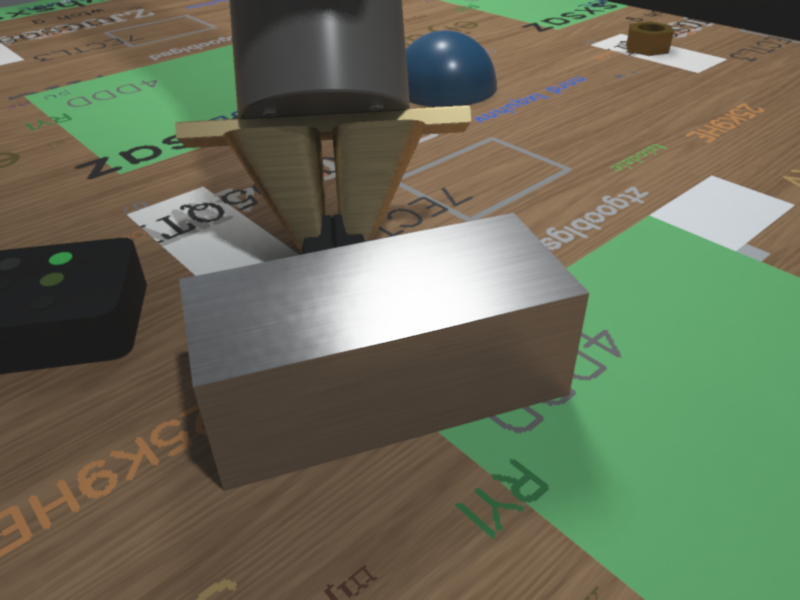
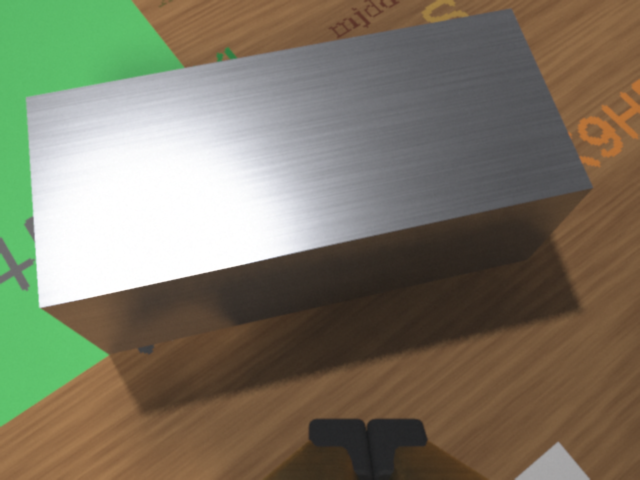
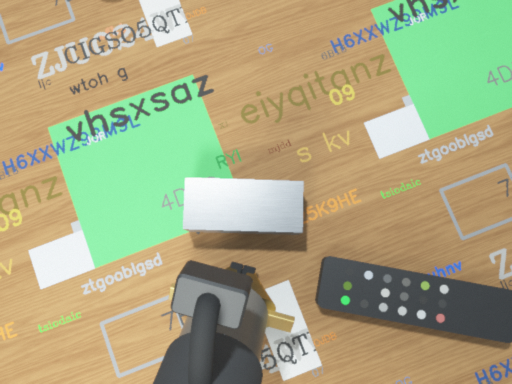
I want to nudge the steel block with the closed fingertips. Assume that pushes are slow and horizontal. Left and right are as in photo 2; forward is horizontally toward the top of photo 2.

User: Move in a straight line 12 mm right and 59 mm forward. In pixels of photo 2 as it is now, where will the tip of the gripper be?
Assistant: (410, 181)

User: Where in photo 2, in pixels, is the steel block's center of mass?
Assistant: (303, 187)

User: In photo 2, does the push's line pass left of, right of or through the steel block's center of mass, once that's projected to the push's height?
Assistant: Right of it

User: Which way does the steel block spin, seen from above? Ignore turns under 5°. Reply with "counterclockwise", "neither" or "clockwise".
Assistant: counterclockwise

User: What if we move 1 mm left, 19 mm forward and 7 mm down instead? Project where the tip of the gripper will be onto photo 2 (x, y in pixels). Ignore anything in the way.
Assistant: (356, 356)
